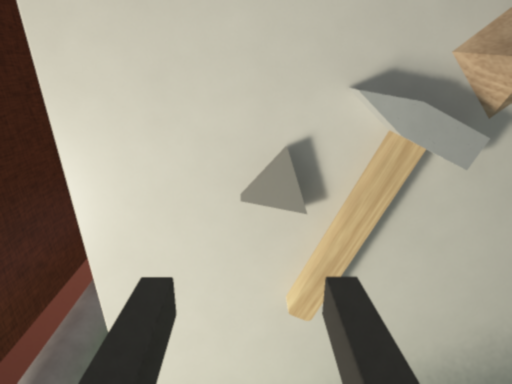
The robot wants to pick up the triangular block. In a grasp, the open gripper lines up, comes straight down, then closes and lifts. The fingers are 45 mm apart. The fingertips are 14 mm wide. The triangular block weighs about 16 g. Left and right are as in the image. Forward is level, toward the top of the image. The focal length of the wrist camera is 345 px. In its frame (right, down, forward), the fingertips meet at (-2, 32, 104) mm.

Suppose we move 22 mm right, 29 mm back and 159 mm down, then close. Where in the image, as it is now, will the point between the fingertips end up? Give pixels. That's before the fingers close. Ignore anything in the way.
(279, 195)

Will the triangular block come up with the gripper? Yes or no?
No

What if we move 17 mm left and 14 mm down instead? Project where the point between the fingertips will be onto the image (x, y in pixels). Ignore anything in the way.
(199, 270)

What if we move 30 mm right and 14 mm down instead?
(337, 269)

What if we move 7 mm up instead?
(249, 311)

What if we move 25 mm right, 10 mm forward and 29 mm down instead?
(316, 225)

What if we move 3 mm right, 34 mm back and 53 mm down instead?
(255, 285)

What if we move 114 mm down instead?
(249, 178)
